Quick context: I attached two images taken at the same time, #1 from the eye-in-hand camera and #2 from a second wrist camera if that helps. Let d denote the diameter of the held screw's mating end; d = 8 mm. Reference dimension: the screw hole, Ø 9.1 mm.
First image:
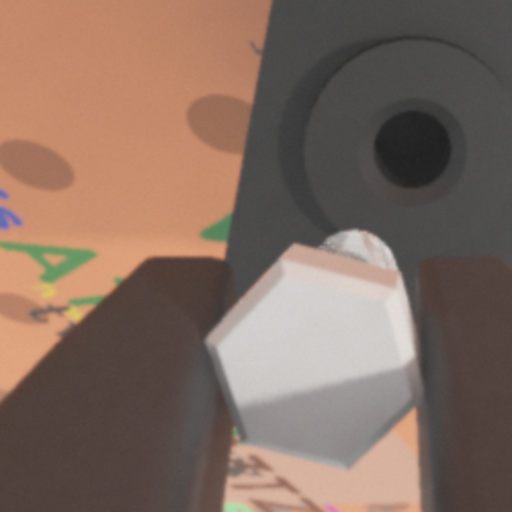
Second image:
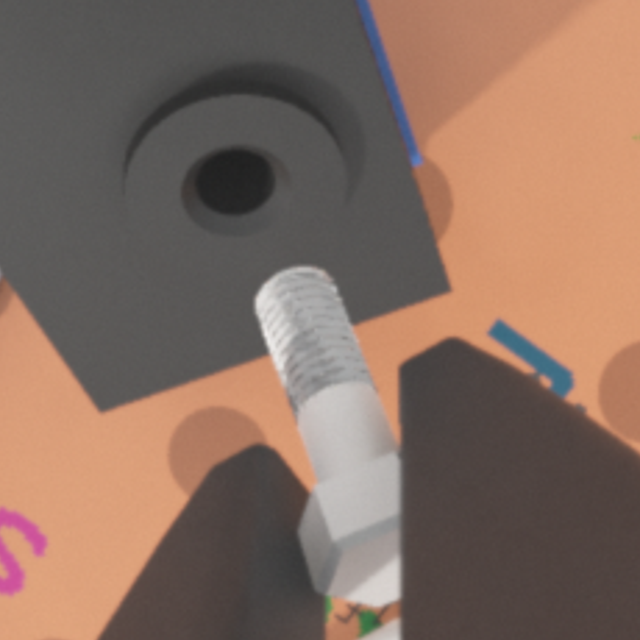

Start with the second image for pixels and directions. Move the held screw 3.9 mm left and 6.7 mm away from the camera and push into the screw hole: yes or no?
No. Tilt the held screw's back end 7° left and 7° towards the camera, pivoting on its tip. Then make that move, and push it straight in.
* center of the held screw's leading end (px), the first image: (354, 271)
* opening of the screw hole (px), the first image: (412, 154)
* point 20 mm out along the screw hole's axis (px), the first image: (421, 205)
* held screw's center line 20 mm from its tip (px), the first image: (332, 325)
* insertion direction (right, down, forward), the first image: [0.00, -0.46, 0.89]
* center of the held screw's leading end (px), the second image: (294, 295)
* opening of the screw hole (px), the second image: (237, 192)
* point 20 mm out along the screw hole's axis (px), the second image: (257, 310)
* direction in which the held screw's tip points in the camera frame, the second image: [-0.30, -0.78, 0.55]
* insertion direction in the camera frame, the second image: [-0.16, -0.74, 0.65]
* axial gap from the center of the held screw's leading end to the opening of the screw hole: 26.4 mm
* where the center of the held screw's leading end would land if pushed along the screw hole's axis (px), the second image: (262, 135)
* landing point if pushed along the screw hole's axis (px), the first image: (357, 191)
